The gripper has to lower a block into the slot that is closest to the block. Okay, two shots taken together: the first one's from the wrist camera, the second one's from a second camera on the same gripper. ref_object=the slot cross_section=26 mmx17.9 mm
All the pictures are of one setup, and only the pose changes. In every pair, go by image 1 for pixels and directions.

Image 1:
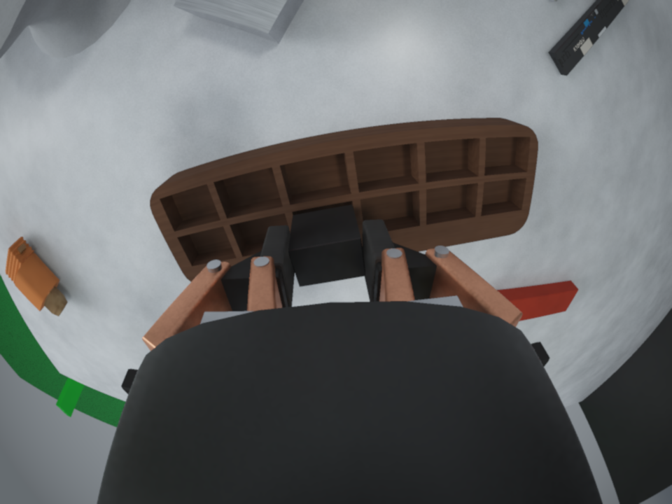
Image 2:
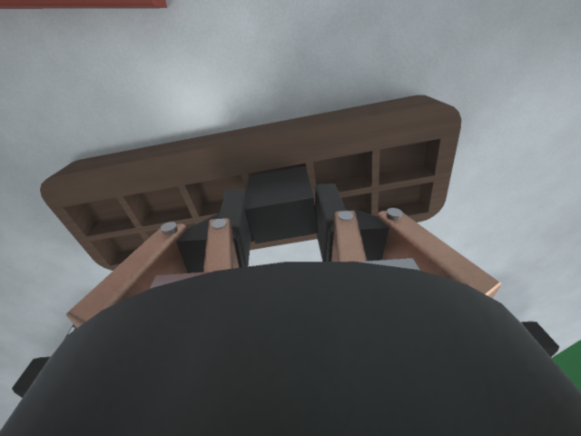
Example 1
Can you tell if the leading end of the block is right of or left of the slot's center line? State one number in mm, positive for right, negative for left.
0.0
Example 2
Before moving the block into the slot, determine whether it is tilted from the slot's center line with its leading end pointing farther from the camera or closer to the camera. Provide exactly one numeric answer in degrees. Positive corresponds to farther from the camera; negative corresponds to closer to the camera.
0
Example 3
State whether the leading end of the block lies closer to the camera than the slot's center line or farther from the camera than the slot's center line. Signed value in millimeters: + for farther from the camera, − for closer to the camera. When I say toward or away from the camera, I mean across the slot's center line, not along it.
0.2
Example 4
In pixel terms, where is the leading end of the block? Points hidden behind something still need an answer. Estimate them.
[326, 226]

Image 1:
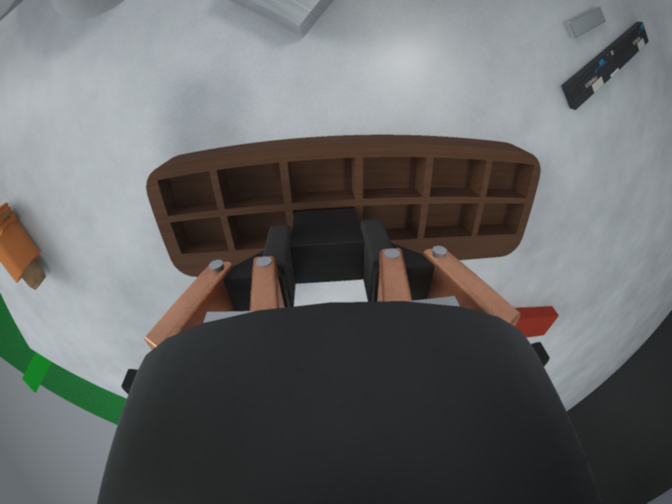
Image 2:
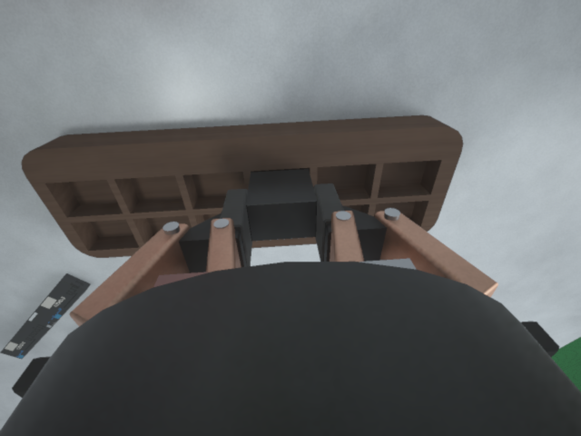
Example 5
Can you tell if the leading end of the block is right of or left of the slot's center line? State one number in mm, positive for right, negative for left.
0.4
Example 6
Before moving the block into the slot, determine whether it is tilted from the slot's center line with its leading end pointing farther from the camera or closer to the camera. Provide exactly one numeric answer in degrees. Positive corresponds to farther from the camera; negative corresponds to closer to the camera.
0
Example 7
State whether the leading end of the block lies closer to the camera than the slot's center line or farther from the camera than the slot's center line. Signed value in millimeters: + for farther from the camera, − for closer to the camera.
0.1
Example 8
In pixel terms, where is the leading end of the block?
[325, 227]

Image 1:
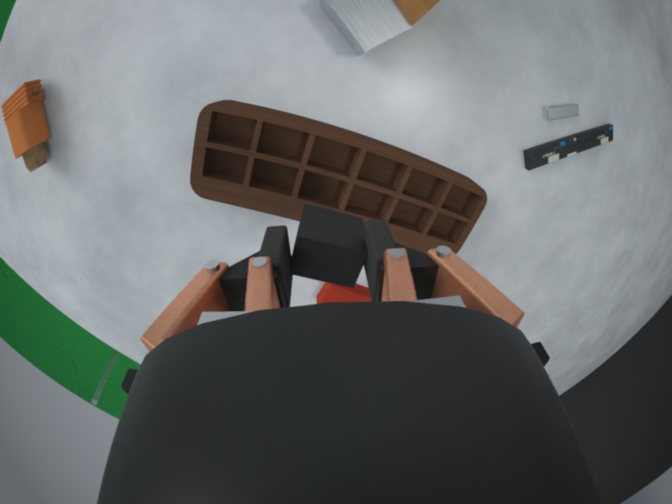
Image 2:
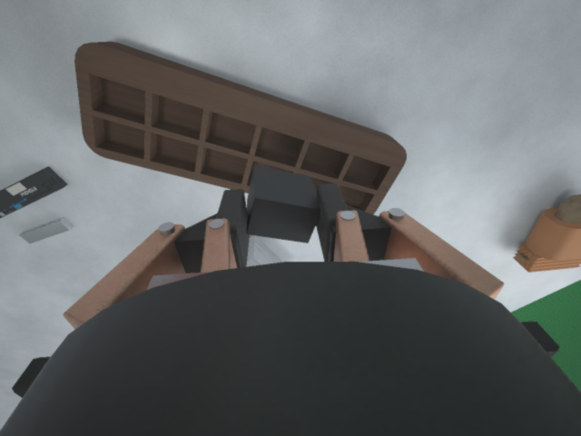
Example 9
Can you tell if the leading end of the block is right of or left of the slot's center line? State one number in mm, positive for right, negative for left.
1.7
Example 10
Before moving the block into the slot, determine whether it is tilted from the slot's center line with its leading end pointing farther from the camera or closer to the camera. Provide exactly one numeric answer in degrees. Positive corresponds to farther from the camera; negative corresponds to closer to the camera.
1
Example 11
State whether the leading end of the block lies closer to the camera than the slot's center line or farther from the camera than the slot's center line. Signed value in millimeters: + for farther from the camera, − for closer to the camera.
-1.1
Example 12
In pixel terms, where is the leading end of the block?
[328, 227]

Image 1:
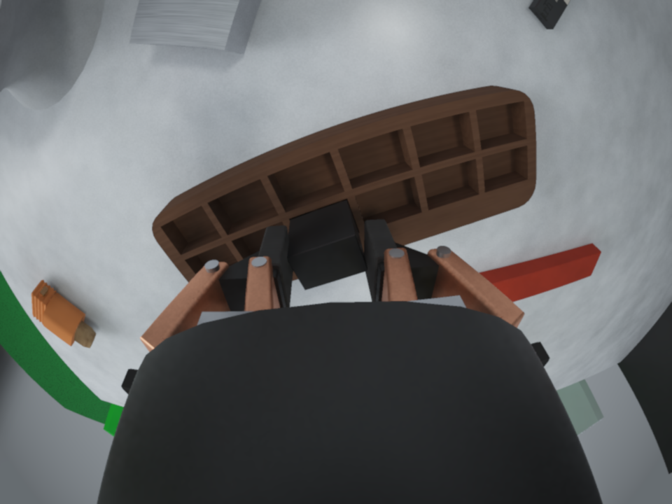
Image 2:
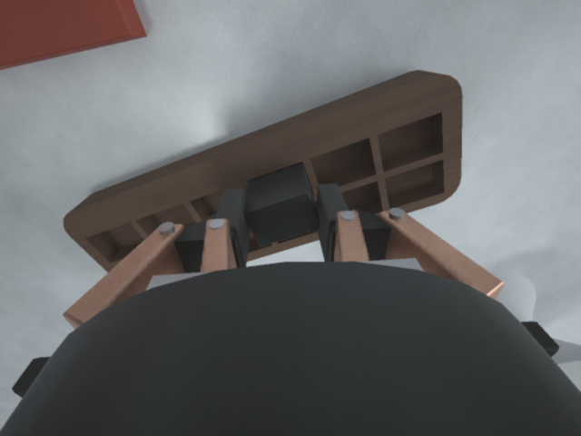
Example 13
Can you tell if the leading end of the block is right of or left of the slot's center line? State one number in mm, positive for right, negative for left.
0.0
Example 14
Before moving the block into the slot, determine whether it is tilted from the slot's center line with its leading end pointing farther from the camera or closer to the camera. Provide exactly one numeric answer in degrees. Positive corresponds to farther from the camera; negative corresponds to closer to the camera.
0
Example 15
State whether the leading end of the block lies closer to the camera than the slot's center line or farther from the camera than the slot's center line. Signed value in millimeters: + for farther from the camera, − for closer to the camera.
0.0
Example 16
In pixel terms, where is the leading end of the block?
[324, 226]

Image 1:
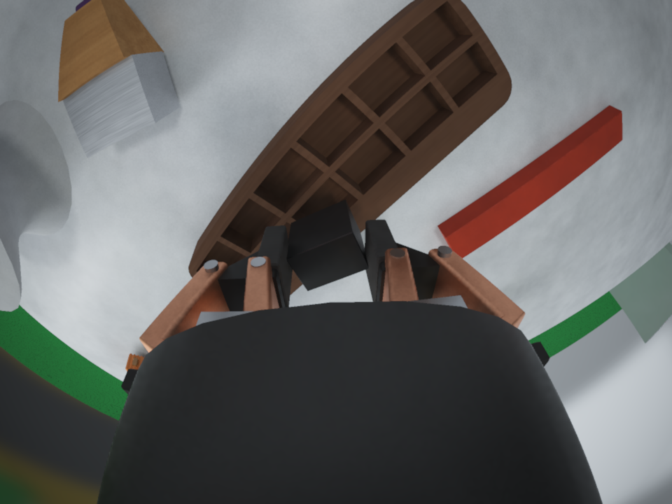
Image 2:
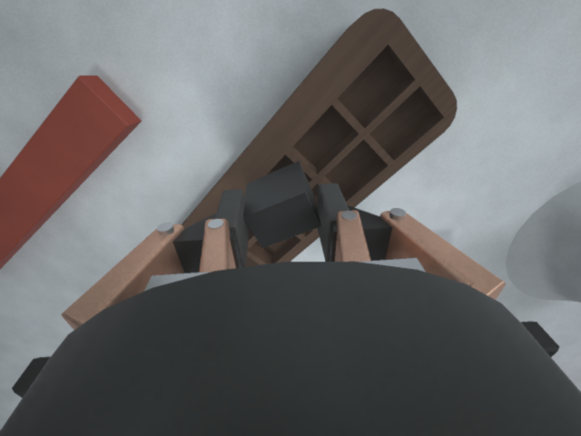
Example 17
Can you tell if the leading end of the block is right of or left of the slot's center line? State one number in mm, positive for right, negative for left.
-0.9
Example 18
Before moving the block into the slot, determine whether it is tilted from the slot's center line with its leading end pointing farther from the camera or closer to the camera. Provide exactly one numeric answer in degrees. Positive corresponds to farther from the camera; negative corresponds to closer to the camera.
7
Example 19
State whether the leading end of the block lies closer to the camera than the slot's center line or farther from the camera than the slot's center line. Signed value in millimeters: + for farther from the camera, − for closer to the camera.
3.1
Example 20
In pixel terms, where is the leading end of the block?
[326, 226]

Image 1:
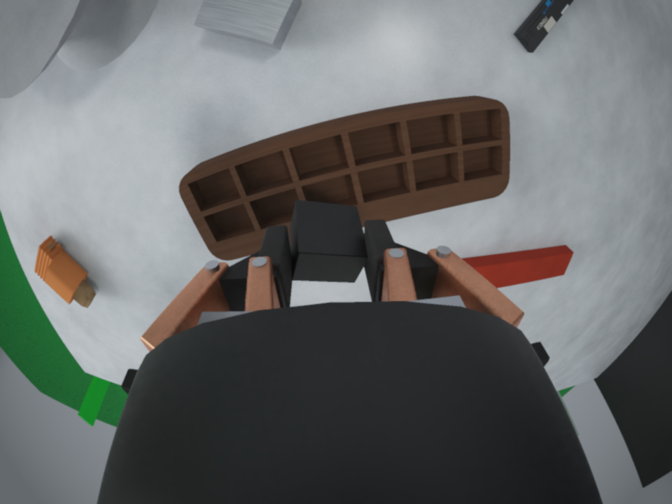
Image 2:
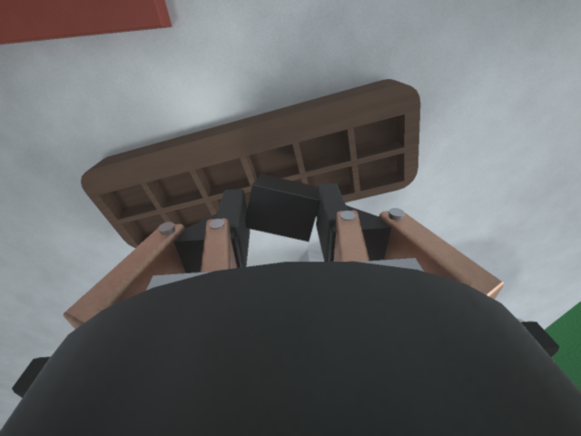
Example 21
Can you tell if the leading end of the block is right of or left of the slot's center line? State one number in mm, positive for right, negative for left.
-4.5
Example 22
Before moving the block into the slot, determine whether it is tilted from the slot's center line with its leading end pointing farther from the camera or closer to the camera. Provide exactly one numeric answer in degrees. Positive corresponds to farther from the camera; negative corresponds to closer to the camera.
-17
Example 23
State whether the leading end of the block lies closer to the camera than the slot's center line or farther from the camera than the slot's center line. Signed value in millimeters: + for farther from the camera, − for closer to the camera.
-3.2
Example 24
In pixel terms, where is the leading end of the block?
[322, 217]
